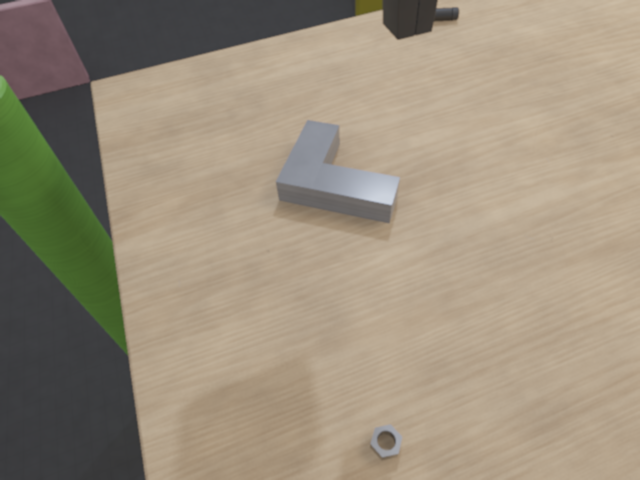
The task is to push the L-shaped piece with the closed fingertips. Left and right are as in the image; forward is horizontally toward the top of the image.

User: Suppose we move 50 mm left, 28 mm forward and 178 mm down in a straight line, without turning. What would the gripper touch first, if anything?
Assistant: The L-shaped piece
